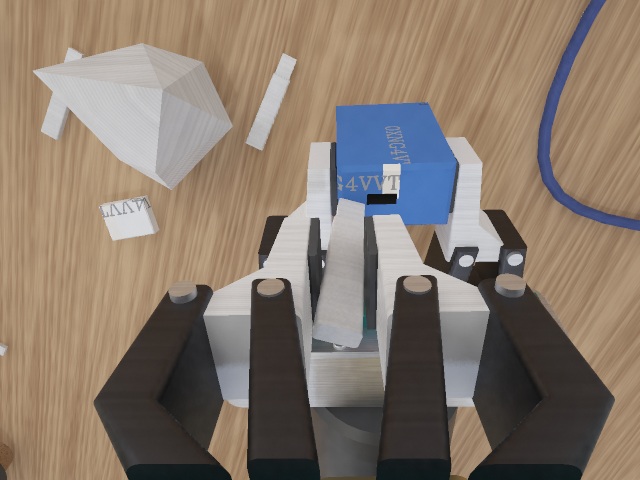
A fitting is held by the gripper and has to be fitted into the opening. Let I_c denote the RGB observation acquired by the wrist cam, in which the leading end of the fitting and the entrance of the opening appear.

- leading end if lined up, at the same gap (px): (381, 200)
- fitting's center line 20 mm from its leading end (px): (346, 247)
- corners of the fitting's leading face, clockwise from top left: (339, 197), (365, 203), (362, 211), (337, 204)
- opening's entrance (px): (381, 199)
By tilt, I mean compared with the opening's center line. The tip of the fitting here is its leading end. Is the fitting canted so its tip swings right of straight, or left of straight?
Right
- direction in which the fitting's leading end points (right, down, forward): [0.12, -0.59, 0.80]
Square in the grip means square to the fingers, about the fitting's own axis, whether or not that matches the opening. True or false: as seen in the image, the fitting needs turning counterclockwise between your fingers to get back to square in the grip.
True
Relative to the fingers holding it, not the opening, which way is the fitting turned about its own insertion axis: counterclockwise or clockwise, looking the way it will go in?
Clockwise
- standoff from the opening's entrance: 0.06 cm
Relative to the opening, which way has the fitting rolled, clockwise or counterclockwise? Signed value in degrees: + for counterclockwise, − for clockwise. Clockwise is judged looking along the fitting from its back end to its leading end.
-15.6
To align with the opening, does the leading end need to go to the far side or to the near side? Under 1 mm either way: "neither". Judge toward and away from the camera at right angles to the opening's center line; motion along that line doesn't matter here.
neither
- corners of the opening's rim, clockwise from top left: (366, 194), (397, 193), (396, 203), (366, 204)
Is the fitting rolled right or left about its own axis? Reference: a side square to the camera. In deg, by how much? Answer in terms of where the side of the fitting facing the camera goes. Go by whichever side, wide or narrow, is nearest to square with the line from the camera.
9.8° right
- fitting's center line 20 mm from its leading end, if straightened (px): (353, 247)
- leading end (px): (351, 204)
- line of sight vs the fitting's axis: 32.1°
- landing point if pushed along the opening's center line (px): (351, 203)
